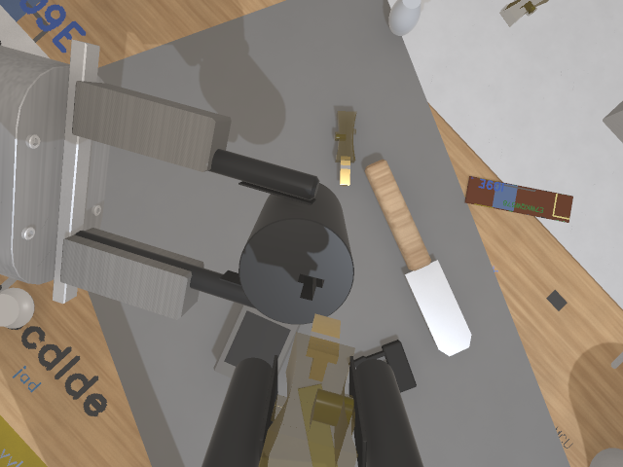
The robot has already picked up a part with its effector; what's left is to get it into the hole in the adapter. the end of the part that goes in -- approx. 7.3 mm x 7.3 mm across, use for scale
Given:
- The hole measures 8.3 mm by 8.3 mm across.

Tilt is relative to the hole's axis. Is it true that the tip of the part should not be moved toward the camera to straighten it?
No
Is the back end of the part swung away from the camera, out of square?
No
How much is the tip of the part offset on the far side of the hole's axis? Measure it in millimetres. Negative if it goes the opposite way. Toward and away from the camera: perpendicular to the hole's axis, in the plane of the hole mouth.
1.4
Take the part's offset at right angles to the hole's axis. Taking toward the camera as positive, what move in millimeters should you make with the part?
1.4 mm
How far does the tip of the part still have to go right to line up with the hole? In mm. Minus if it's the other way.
-4.8
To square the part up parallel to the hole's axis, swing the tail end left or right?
right
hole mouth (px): [309, 288]
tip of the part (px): [324, 328]
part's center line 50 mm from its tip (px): [307, 450]
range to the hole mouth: 14.6 cm
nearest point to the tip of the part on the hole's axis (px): [307, 323]
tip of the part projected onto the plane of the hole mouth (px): [323, 292]
